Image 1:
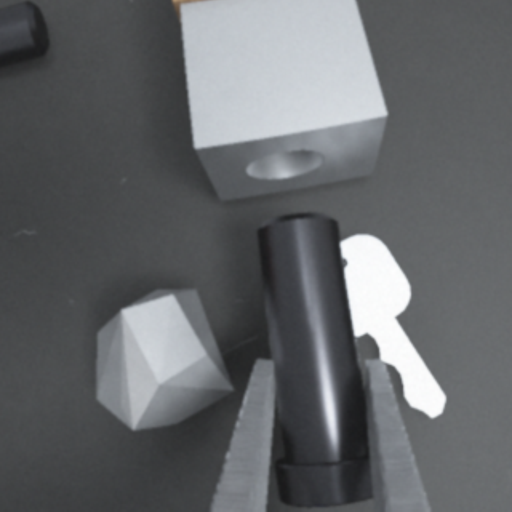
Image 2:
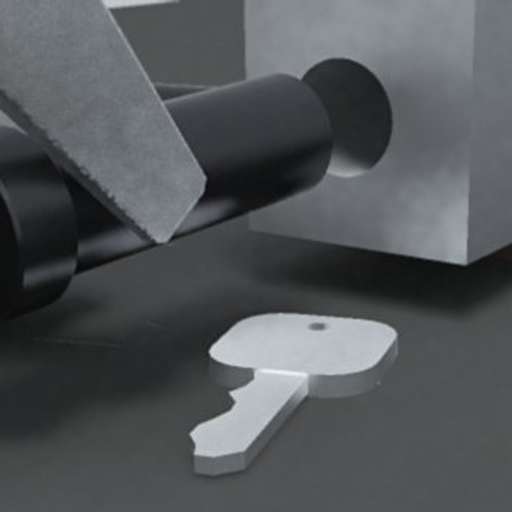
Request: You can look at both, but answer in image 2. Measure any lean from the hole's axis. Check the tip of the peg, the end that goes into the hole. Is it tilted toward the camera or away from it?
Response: Toward the camera
